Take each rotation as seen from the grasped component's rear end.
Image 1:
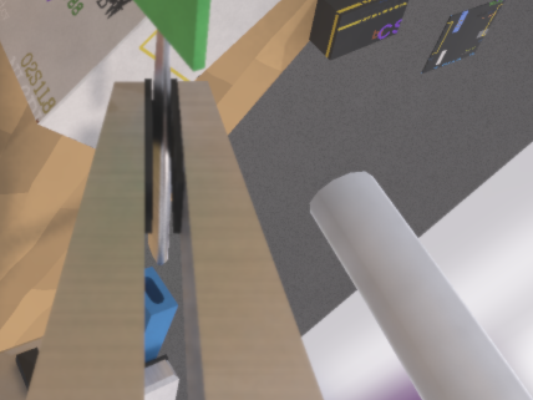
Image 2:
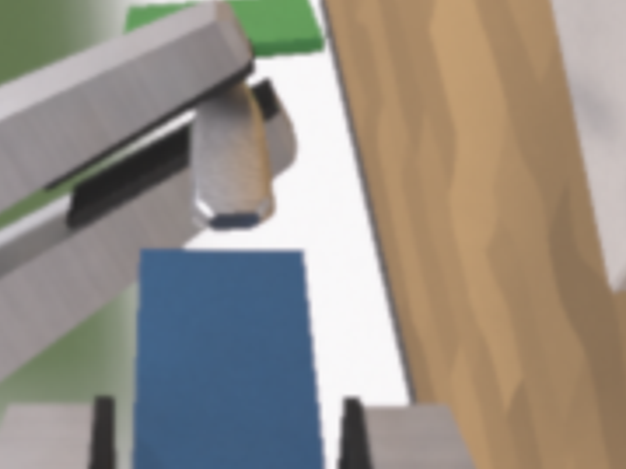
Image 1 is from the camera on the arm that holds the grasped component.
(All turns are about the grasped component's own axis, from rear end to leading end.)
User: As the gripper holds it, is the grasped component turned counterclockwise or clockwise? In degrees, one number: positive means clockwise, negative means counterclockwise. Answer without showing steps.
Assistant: -24
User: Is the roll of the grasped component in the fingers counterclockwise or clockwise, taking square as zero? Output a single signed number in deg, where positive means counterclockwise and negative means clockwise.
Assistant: 24
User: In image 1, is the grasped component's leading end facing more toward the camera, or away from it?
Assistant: away
